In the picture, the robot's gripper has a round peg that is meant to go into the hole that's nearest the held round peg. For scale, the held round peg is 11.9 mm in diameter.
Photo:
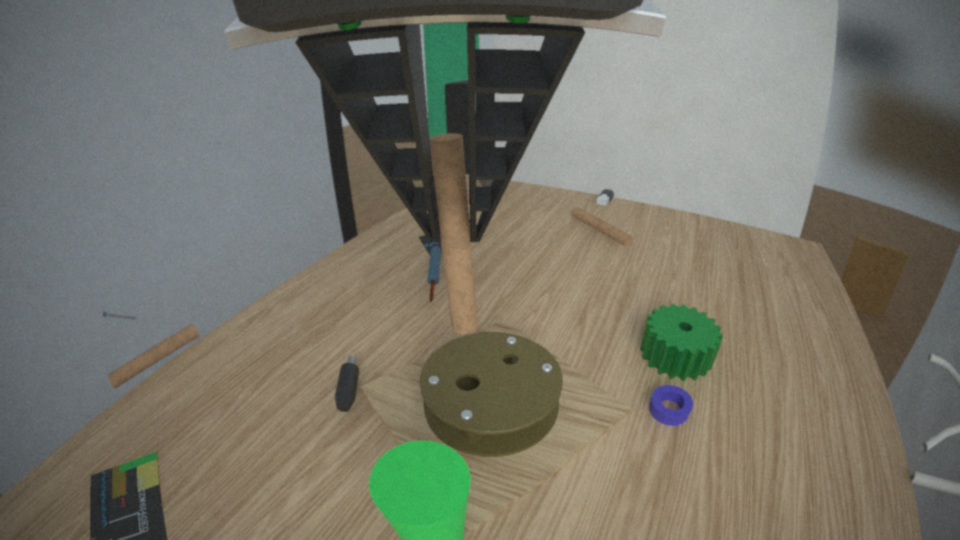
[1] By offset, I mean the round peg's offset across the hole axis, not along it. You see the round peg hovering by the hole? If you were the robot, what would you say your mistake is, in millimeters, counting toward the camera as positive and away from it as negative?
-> +5.2 mm
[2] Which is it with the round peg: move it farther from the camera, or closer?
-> Move it farther from the camera, 5.2 mm.
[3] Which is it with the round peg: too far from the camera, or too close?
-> Too close to the camera, 5.2 mm.
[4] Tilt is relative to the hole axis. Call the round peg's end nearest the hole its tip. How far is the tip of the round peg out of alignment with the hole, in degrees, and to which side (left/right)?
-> 2 degrees, right
